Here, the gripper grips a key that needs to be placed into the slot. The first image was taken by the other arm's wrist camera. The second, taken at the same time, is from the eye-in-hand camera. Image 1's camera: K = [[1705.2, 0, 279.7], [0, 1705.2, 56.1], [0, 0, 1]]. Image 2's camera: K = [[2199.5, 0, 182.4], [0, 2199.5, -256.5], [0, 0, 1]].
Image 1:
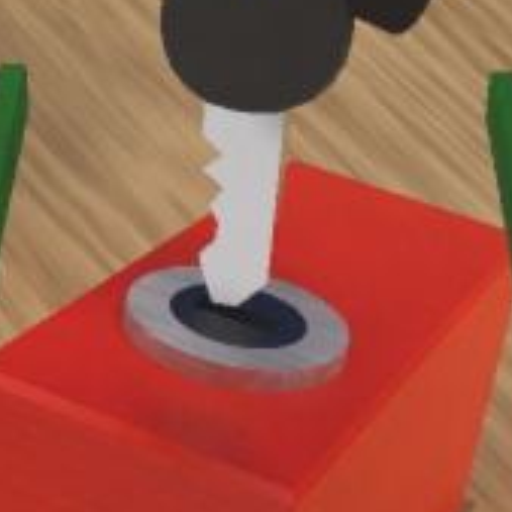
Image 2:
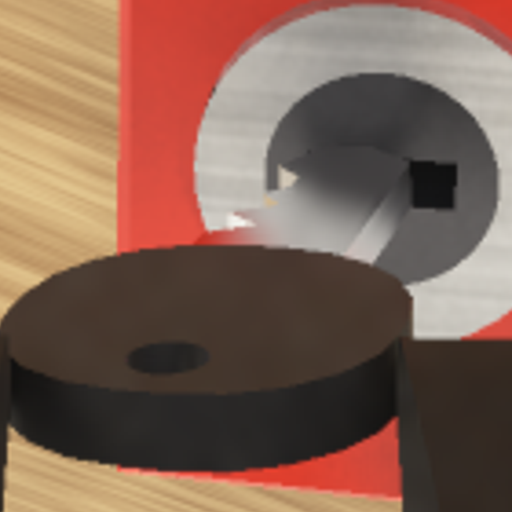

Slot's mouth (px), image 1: (238, 315)
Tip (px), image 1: (228, 301)
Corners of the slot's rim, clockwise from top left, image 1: (192, 305), (205, 295), (284, 324), (272, 335)
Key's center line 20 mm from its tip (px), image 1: (247, 114)
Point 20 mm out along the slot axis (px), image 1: (275, 138)
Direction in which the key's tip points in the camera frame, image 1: [-0.10, 0.99, 0.08]
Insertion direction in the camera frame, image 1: [-0.19, 0.94, 0.28]
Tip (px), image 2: (351, 166)
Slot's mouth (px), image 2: (381, 180)
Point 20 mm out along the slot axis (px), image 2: (355, 350)
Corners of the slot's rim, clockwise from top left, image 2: (307, 150), (457, 163), (454, 210), (306, 197)
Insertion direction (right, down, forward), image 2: [0.16, -0.27, 0.95]
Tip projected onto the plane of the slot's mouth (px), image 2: (352, 162)
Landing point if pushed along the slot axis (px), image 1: (227, 306)
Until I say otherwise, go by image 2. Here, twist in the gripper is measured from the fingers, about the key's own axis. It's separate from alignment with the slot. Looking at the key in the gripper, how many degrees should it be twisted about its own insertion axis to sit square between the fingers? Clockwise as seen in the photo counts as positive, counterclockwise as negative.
3°
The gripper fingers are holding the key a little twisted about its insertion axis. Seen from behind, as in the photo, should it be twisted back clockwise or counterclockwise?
Clockwise
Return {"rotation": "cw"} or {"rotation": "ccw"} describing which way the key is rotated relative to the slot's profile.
{"rotation": "ccw"}
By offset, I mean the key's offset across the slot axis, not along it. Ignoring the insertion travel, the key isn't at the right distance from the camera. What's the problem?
It's too close to the camera.
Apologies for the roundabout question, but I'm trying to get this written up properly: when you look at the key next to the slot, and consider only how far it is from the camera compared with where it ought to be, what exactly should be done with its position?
Move it farther from the camera
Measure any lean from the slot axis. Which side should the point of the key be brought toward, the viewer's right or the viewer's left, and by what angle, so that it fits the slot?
The viewer's left, 10°
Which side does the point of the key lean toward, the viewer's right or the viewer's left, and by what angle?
The viewer's right, 10°
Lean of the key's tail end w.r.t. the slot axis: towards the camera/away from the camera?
Towards
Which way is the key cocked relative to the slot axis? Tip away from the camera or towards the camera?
Away
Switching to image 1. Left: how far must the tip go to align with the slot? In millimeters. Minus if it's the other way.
-1.4
